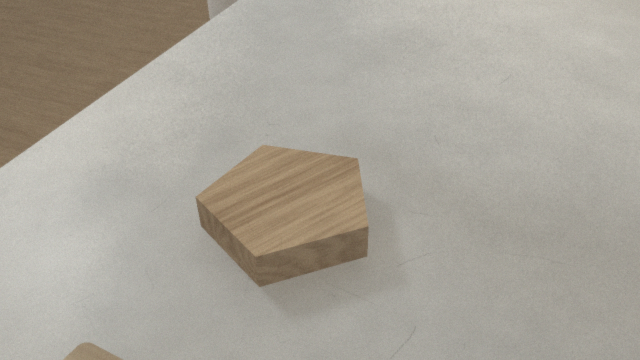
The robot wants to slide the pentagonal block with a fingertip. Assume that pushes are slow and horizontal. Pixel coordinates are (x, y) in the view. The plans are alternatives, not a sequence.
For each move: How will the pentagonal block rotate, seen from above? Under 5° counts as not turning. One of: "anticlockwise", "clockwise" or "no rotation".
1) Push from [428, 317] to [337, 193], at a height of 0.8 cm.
anticlockwise
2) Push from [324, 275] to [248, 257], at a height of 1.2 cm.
clockwise
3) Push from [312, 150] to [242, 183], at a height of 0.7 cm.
anticlockwise
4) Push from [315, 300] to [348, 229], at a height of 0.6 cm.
anticlockwise
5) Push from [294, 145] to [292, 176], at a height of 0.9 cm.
no rotation
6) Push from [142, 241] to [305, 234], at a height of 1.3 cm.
anticlockwise
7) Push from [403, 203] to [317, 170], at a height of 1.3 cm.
anticlockwise
